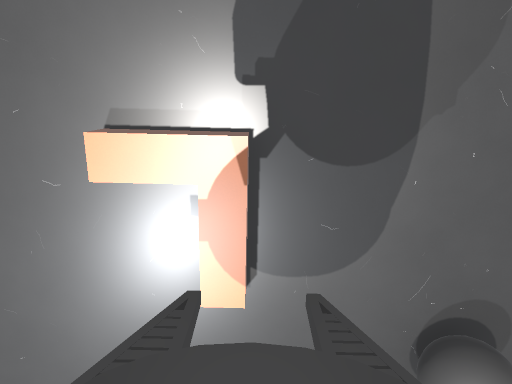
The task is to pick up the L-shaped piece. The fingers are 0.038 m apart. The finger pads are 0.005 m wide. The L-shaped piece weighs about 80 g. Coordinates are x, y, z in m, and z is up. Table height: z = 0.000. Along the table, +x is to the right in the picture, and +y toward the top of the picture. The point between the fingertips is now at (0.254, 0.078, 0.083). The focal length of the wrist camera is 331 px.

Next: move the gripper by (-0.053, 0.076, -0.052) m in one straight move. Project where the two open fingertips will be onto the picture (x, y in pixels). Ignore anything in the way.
(96, 83) and (180, 85)

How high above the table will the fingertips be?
0.032 m

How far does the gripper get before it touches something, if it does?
All the way
